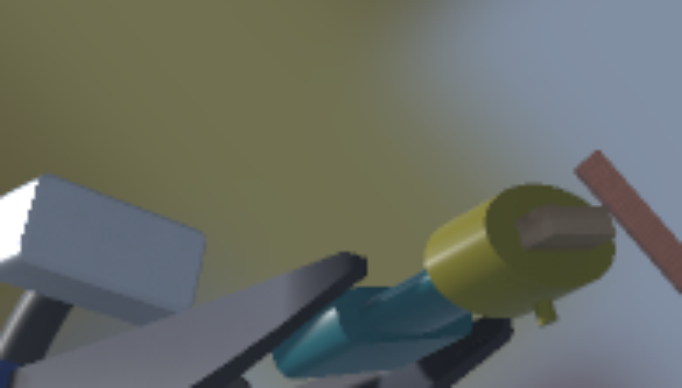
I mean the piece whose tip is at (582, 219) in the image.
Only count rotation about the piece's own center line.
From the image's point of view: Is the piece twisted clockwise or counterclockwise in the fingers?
counterclockwise
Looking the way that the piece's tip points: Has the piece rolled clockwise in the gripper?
yes
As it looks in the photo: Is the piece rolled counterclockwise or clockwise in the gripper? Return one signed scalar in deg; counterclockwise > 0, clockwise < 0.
21
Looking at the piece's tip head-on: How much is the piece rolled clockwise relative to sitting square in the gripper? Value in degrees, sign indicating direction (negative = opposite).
-21
